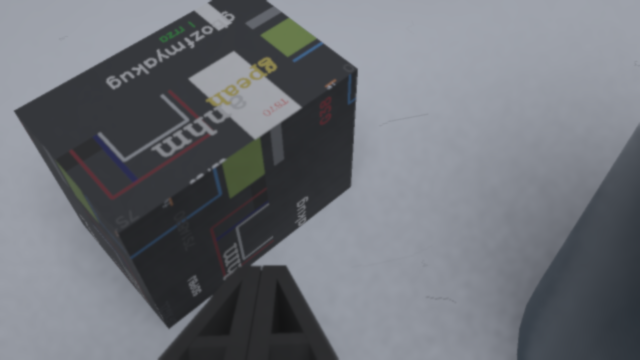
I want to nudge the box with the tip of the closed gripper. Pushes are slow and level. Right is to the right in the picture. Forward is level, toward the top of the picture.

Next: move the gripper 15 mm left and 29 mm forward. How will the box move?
It slides, and turns clockwise by about 10° (seen from above).

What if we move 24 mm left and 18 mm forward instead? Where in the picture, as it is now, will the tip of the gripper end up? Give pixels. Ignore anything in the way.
(155, 223)
